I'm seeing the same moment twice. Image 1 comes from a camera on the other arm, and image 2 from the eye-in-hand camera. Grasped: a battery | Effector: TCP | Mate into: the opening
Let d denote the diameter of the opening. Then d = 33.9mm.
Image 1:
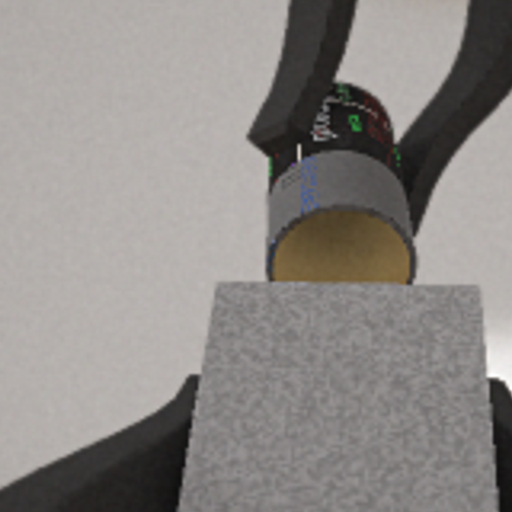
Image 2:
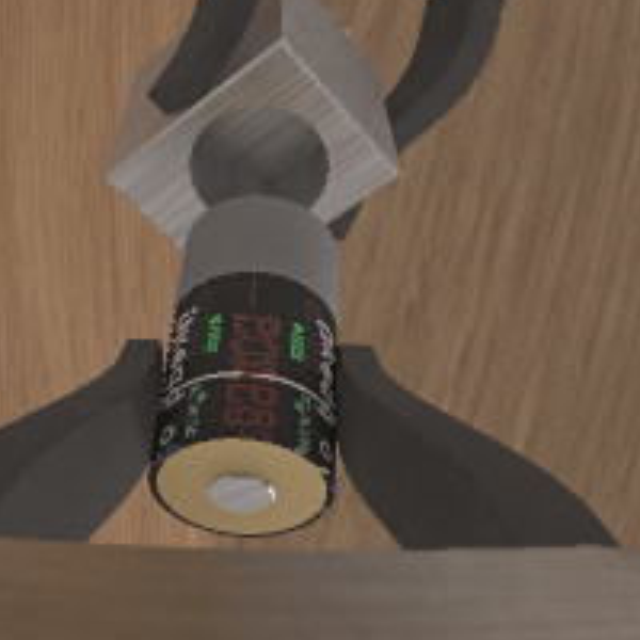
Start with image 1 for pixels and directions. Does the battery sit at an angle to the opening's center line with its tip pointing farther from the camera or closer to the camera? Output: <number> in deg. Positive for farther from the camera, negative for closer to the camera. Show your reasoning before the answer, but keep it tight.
Tip at [341, 269]
50 mm back along its center line: [333, 156]
If it were straight, that would be at [348, 134]
The difference has a component of 21.3 px farther from the camera
At about 3.14 px/mm, that's 21.3 / 3.14 = 6.8 mm
Its tail end leans asin(6.8 / 50) = 8° that way, so its tip points closer to the camera
=> -8
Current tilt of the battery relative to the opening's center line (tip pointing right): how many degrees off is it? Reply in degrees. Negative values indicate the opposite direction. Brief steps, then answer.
Tip at [341, 269]
50 mm back along its center line: [333, 156]
If it were straight, that would be at [348, 134]
The difference has a component of 14.8 px left
At about 3.91 px/mm, that's 14.8 / 3.91 = 3.8 mm
Its tail end leans asin(3.8 / 50) = 4° that way, so its tip points right
=> 4
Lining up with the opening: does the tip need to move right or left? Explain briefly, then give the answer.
Tip at [341, 269], opening at [352, 374]
Gap along the axis ≈ 31.4 mm
Pushed straight in, it lands at [335, 380]
Its miss has a component of 16.8 px left
Scale that way ≈ 5.18 px/mm
Offset = 16.8 / 5.18 = 3.2 mm
=> Right
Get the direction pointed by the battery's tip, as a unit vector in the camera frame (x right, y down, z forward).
[0.04, 0.62, -0.78]
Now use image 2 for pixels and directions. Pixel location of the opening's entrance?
[259, 168]
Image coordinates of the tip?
[260, 253]
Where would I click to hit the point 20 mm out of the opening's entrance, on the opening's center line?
[258, 211]
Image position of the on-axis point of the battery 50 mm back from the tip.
[245, 439]
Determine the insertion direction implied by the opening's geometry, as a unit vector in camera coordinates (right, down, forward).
[0.00, -0.59, 0.81]
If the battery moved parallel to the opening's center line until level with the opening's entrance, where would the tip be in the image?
[261, 182]
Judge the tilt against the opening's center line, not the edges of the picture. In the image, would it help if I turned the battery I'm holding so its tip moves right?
No
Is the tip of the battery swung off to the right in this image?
Yes.
